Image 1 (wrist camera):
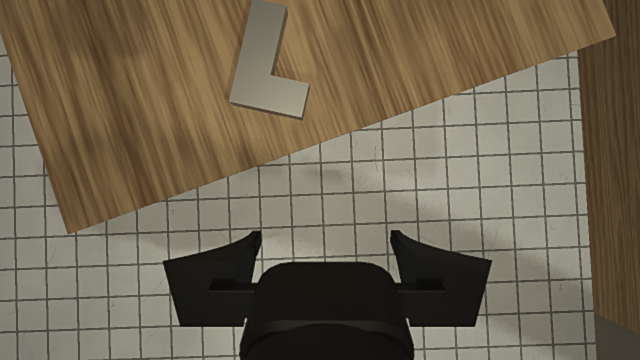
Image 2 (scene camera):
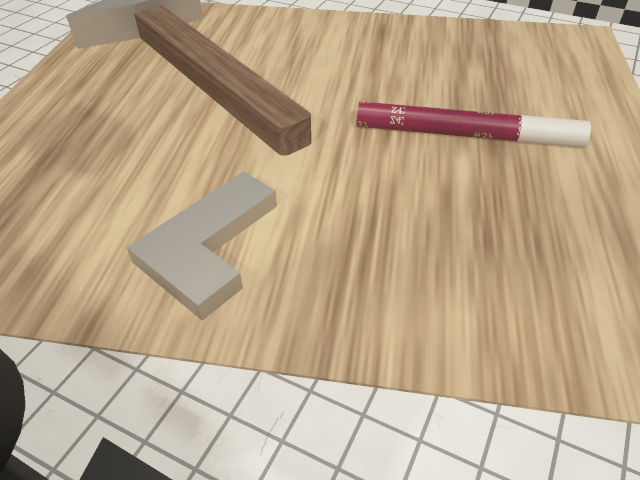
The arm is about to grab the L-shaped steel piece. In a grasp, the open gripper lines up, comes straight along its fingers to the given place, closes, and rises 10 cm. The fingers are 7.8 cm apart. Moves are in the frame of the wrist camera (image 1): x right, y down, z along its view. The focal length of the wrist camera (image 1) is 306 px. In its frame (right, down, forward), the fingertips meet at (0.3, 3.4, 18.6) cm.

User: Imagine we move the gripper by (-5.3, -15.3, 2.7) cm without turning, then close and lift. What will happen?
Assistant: The fingers miss it, and close on air.
